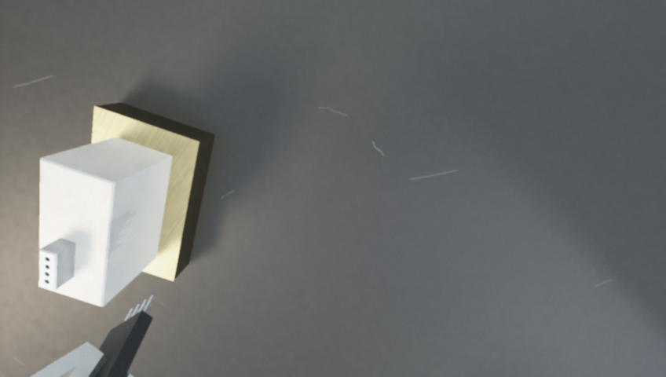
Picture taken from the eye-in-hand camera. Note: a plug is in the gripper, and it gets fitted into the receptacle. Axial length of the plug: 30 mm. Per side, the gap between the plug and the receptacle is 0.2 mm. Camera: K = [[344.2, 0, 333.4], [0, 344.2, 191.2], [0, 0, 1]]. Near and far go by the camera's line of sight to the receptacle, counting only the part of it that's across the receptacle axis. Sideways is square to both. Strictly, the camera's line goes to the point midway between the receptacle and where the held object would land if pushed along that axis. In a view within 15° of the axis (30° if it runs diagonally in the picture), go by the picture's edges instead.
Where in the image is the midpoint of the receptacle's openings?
(46, 270)
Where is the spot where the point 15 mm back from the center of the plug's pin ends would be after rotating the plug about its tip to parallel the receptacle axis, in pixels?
(103, 345)
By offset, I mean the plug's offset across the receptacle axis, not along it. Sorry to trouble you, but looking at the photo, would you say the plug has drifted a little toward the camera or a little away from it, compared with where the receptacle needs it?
toward
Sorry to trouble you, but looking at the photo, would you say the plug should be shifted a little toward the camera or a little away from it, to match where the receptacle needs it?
away
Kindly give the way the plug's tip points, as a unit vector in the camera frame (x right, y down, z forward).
[-0.09, -0.46, 0.88]
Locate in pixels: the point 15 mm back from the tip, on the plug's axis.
(116, 351)
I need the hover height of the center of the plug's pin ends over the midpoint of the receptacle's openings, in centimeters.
0.2
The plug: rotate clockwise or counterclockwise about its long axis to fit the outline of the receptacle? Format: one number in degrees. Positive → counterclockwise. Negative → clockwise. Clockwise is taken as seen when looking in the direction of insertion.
38
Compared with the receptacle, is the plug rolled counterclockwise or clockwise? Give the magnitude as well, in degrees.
38° clockwise
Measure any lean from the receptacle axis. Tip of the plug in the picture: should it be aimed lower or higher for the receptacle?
lower
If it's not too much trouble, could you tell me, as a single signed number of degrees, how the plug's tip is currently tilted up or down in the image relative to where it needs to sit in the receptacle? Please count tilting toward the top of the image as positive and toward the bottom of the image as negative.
+12°
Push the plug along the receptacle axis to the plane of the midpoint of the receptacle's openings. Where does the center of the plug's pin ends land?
(147, 298)
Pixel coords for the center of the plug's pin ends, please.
(142, 303)
